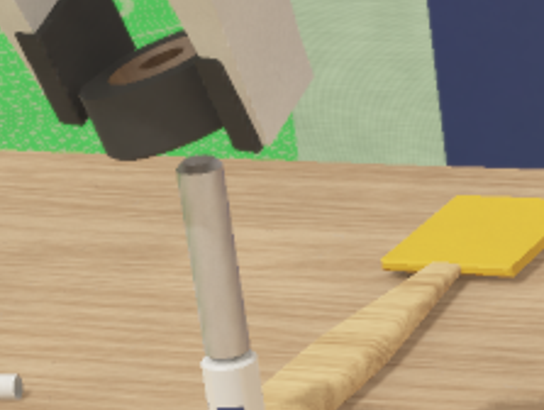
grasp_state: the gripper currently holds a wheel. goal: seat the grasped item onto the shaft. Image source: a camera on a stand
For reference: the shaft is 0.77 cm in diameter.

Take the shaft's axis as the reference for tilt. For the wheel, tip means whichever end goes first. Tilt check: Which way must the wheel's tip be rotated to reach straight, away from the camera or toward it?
The tip must be rotated 3° away from the camera.
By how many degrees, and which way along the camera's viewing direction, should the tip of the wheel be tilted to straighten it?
3° away from the camera
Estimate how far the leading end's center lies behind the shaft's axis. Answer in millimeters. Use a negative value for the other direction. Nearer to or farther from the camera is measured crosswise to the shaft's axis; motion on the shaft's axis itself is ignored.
3
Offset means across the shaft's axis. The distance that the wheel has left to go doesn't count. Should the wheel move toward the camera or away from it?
toward
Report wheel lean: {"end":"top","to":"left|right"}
{"end":"top","to":"left"}
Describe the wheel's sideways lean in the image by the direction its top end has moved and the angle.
Left, 15°
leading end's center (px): x=189, y=122
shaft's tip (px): x=198, y=159
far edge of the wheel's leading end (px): x=187, y=100
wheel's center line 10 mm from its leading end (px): x=164, y=65
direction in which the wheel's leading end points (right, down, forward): [0.38, 0.84, 0.38]
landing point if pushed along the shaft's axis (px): x=194, y=154
